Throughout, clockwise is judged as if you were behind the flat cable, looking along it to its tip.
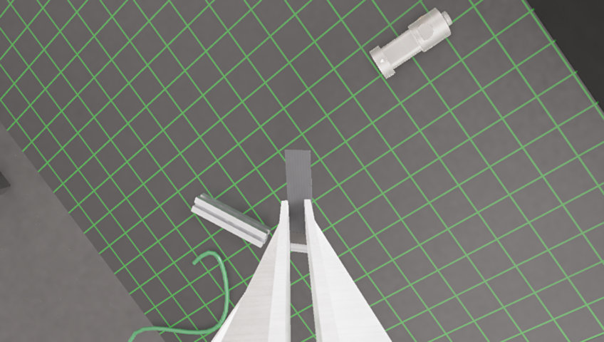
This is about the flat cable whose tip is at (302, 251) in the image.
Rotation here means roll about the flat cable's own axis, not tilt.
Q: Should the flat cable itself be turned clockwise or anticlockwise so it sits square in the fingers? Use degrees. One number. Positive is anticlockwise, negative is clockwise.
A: 22
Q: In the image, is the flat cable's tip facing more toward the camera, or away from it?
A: away
